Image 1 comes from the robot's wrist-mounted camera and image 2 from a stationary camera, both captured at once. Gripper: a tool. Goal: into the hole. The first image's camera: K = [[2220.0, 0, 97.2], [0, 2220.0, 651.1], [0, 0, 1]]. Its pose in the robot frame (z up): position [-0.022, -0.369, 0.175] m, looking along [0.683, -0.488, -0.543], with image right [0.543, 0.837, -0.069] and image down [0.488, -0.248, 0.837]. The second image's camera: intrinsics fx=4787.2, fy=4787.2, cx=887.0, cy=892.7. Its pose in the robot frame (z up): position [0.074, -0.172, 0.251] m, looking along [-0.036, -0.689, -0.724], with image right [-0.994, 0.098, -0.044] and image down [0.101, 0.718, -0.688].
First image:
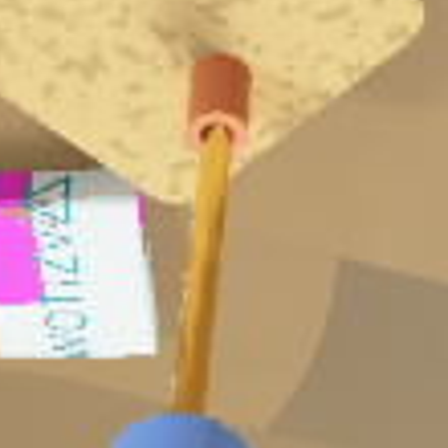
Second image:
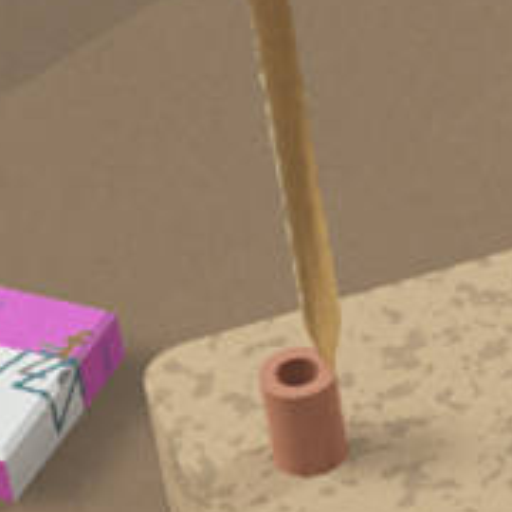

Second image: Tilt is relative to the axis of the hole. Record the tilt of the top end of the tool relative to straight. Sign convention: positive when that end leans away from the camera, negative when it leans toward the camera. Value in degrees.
3°
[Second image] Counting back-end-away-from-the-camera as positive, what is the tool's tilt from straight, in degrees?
3 degrees
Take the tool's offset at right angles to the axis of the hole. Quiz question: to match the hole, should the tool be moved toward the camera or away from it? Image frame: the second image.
Away from it
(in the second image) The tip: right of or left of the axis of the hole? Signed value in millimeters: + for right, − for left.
2.4
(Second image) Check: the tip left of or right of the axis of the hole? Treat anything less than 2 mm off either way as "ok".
Right
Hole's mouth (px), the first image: (217, 136)
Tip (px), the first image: (219, 121)
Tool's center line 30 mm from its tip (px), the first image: (190, 383)
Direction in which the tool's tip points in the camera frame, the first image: [0.11, -0.85, 0.51]
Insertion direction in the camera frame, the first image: [0.07, -0.84, 0.54]
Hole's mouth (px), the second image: (297, 372)
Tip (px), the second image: (330, 369)
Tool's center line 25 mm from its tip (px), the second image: (282, 83)
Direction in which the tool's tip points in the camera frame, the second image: [0.05, 0.72, 0.69]
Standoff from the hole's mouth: 1.4 mm
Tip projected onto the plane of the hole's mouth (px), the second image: (333, 384)
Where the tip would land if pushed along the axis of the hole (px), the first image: (220, 110)
